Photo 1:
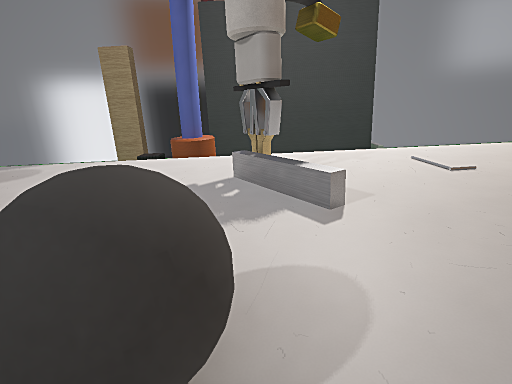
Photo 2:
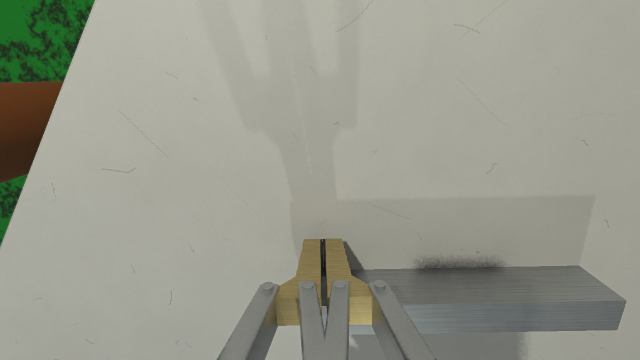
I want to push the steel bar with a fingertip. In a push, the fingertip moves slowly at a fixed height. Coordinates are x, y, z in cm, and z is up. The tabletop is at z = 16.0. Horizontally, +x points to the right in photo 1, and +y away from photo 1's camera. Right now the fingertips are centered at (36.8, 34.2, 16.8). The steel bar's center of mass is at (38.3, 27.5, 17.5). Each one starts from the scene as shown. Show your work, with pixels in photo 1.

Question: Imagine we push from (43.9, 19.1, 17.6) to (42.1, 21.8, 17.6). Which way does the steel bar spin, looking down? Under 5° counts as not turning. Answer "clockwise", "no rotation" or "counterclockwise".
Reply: Center of mass: (278, 173)
Path: (367, 195) to (331, 186)
The line of the push goes through the center of mass.
That leaves almost no lever to turn it.
Answer: no rotation

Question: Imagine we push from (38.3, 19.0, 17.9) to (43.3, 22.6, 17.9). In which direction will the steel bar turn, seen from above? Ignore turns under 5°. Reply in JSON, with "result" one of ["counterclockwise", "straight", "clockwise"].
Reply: Center of mass: (278, 173)
Path: (287, 195) to (344, 179)
Looking along the push, its line passes 6.9 cm right of the center of mass.
Pushing on the right turns it counterclockwise.
Answer: {"result": "counterclockwise"}
